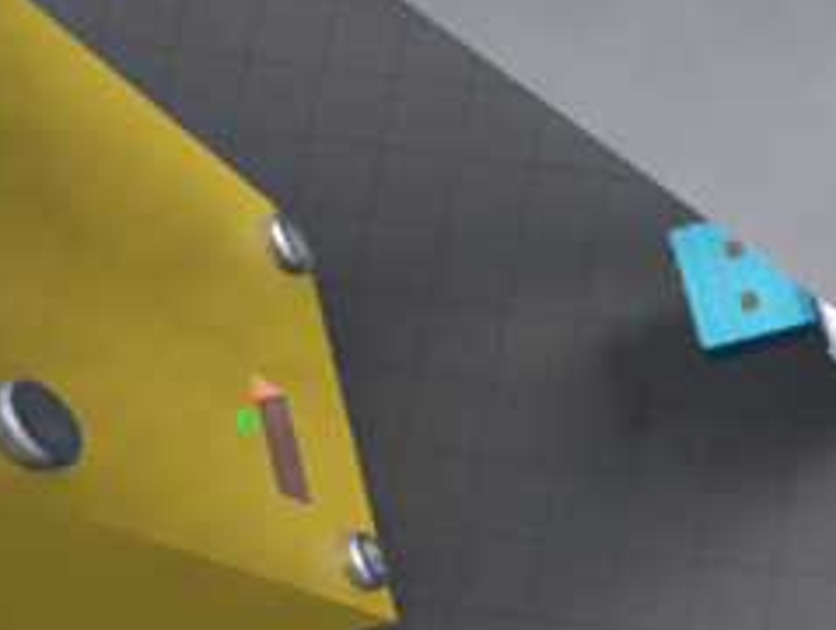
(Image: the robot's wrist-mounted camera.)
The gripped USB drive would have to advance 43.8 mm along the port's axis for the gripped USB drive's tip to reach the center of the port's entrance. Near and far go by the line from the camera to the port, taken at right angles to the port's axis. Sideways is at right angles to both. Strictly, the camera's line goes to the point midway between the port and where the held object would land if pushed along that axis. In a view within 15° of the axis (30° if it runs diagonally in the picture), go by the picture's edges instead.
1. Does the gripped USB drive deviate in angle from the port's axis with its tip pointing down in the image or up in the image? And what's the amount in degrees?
Up, 1°
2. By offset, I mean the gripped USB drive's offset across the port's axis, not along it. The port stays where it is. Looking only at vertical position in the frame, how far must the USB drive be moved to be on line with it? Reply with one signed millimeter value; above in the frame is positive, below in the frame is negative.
-2.6 mm
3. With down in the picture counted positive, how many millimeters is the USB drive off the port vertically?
-2.6 mm
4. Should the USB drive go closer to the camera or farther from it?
Farther
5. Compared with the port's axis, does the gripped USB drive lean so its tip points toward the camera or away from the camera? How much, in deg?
Toward, 3°
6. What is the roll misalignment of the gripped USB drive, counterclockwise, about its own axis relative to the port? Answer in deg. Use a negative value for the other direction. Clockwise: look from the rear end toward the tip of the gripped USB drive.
+5
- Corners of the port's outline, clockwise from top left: [250, 372], [285, 393], [313, 508], [279, 493]
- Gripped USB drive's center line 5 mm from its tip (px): [738, 286]
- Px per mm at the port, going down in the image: 11.0
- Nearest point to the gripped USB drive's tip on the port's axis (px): [703, 324]
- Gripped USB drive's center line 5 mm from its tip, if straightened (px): [737, 285]
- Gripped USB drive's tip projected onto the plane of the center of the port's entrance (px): [250, 421]
